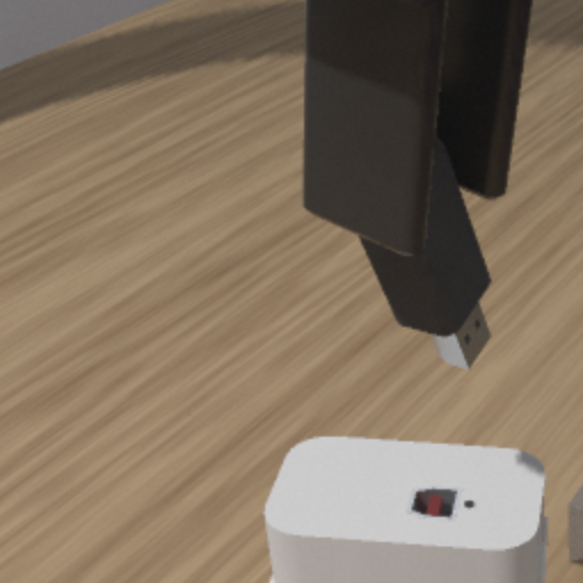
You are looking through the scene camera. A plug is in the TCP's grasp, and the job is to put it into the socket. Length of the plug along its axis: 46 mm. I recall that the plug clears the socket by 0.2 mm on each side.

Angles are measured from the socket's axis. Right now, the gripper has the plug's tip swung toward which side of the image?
Right
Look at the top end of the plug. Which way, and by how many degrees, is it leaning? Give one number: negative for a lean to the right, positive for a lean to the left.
+15°
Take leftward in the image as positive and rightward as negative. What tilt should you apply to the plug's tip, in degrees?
15°
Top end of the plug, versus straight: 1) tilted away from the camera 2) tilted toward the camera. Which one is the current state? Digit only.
2
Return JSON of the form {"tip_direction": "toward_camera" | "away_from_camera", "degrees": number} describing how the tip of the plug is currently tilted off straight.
{"tip_direction": "away_from_camera", "degrees": 17}
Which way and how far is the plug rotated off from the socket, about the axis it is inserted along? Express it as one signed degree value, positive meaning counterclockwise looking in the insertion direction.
-25°
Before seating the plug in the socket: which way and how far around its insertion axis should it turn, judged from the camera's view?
counterclockwise 25°
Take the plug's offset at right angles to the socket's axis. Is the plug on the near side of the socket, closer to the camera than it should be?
No
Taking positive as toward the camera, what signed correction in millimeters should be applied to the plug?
+5.0 mm
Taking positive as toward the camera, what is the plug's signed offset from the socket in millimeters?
-5.0 mm
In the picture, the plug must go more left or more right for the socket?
More left
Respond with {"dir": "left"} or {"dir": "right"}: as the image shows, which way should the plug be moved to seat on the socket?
{"dir": "left"}
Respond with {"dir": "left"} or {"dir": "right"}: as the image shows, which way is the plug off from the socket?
{"dir": "right"}
